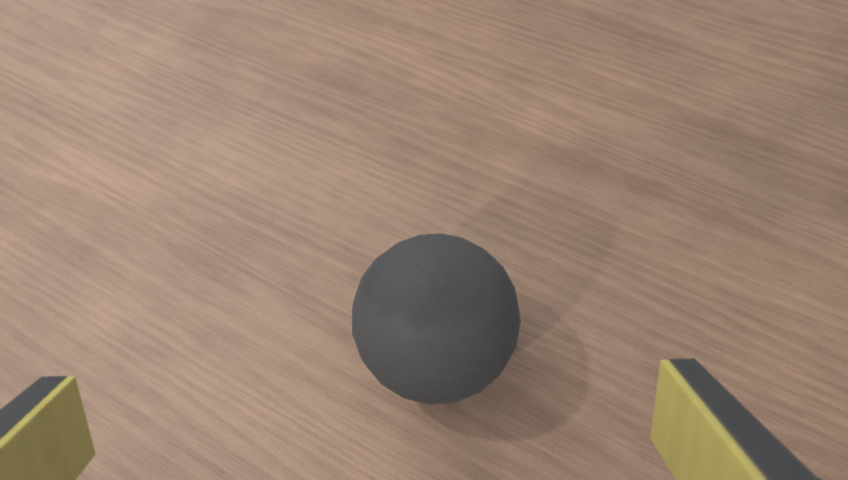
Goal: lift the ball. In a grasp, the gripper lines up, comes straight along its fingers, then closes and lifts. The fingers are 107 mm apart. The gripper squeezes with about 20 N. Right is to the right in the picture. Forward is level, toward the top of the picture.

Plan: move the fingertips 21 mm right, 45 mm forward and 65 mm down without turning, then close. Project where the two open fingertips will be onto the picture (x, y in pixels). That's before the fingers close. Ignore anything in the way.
[295, 323] and [619, 315]

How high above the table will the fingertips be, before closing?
24 mm

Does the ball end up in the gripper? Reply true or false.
true

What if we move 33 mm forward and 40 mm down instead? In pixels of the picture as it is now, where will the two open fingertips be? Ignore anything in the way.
[199, 332] and [579, 321]

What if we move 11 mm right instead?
[142, 415] and [710, 399]
